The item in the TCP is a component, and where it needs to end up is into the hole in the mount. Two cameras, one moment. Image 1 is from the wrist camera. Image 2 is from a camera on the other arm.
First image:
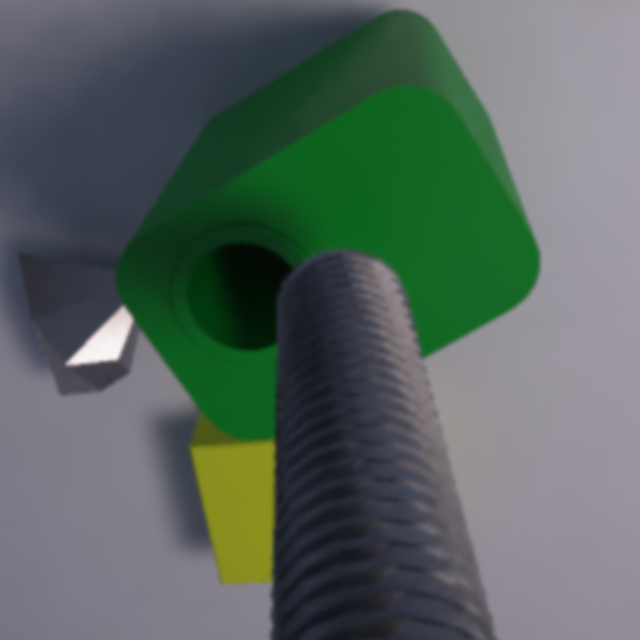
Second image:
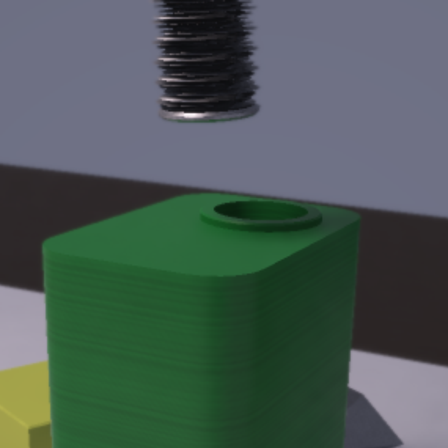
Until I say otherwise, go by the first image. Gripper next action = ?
Swing the component's rear end 4° to the left, pivoting on its leading end. Move the component 15.6 mm to the left and 11.3 mm further from the camera. Then guide it straight in.
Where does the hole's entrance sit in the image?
(244, 297)
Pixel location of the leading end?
(343, 306)
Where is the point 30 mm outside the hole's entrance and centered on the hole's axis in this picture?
(220, 376)
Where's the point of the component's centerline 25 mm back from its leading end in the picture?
(351, 382)
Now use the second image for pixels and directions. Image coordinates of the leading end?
(208, 114)
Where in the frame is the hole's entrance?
(260, 210)
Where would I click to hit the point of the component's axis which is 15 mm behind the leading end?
(204, 31)
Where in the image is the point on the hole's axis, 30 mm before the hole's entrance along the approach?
(266, 62)
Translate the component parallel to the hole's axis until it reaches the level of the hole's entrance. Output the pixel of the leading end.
(207, 225)
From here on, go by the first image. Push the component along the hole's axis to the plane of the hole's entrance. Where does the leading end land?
(347, 257)
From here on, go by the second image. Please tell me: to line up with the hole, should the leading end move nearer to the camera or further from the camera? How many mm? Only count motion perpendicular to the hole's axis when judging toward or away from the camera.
15.8 mm further
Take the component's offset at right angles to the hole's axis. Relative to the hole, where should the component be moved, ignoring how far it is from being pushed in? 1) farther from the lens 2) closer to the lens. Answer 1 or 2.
1
